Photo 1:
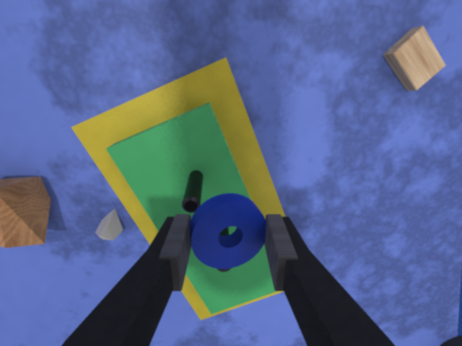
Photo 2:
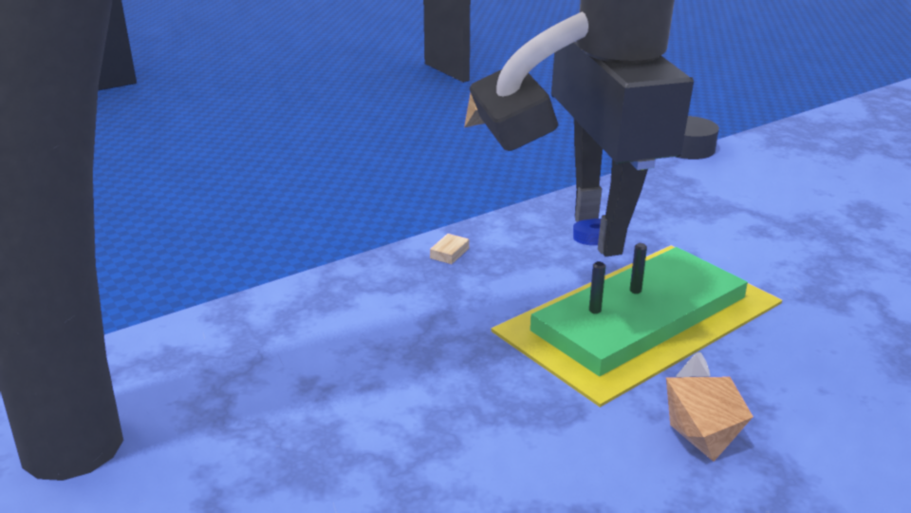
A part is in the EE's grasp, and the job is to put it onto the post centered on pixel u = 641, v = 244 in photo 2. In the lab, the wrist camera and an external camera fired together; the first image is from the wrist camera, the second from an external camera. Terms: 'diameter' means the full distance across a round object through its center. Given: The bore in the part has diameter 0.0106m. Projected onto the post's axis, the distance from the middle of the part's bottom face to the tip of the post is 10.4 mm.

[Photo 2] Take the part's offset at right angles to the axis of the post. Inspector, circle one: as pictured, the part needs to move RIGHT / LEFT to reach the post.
Right
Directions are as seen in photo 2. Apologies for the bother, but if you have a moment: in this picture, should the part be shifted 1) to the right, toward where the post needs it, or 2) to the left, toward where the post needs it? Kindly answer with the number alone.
1
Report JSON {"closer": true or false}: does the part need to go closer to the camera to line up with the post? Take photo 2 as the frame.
{"closer": false}
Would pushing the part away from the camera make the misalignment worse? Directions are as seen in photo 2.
No
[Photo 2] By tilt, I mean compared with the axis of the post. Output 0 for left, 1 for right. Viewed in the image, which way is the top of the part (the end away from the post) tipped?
0
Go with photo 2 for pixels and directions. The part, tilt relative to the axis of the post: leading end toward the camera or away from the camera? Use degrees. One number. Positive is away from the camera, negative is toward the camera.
-9.0
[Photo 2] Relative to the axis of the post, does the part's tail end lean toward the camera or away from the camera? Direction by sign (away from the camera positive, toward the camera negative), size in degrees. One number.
9.0
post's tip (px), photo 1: (224, 267)
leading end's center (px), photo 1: (226, 225)
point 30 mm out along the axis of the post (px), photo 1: (227, 319)
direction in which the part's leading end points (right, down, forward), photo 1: [-0.24, -0.35, 0.91]
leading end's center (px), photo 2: (597, 237)
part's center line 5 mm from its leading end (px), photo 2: (597, 230)
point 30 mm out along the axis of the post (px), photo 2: (645, 206)
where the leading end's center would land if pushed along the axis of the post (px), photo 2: (596, 251)
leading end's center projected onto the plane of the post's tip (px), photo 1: (225, 213)
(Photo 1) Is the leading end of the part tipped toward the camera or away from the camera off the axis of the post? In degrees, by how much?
0.0°
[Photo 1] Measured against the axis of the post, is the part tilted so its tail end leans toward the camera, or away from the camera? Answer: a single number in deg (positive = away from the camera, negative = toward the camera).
0.0
